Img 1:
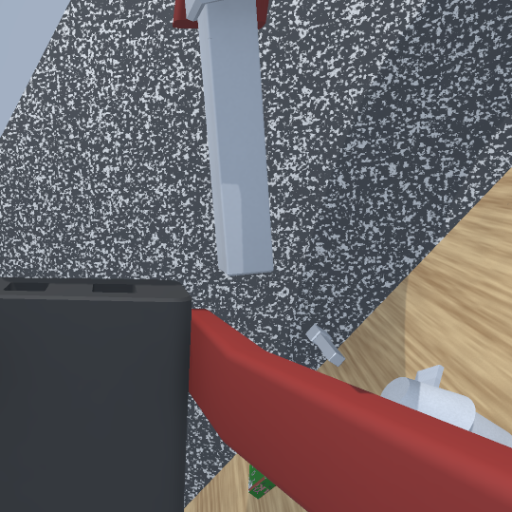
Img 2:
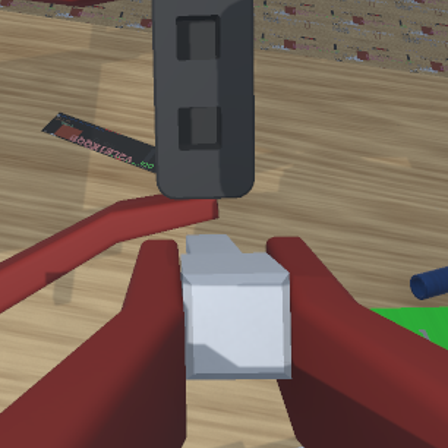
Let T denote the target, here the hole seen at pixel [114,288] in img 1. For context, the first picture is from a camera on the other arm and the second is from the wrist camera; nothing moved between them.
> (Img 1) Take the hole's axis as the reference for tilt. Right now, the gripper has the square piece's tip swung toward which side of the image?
Right
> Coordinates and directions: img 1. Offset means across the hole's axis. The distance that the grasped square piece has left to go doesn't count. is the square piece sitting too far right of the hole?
yes
